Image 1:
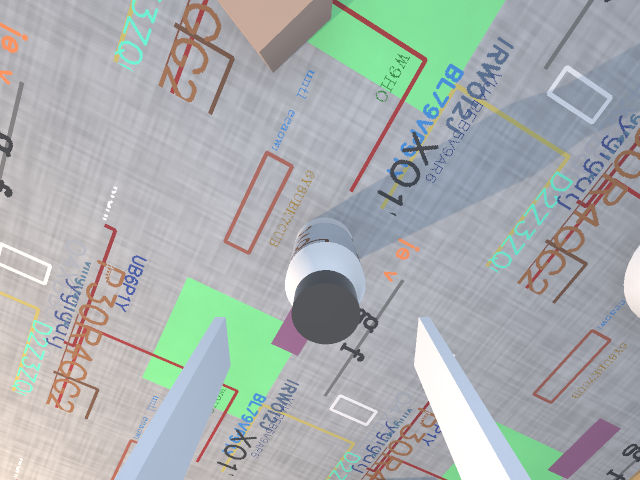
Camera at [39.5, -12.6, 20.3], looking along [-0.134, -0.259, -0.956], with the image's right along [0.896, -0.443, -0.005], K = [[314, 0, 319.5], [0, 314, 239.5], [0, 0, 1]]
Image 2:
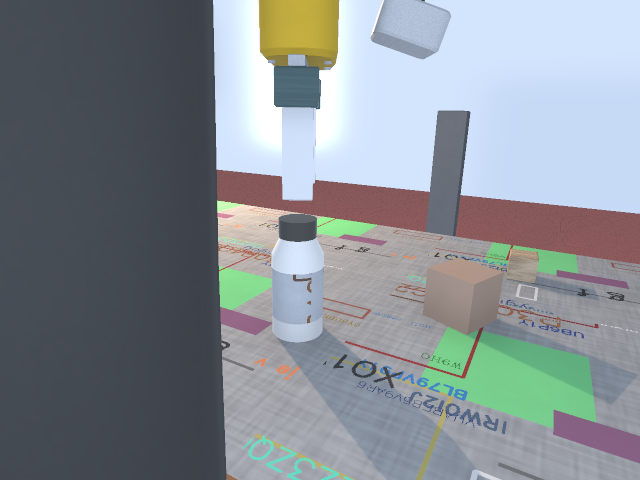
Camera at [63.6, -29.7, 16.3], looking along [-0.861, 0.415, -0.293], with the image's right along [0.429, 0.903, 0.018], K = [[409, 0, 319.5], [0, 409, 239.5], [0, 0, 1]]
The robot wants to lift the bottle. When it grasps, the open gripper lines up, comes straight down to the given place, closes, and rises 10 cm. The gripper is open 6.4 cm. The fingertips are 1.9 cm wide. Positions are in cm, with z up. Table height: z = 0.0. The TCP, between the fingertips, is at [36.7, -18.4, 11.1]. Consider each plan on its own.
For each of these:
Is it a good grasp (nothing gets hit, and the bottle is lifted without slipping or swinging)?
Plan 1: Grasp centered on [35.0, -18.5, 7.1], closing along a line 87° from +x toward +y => No.
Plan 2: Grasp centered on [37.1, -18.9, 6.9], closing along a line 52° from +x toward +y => Yes.
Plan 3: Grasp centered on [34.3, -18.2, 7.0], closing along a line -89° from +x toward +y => No.
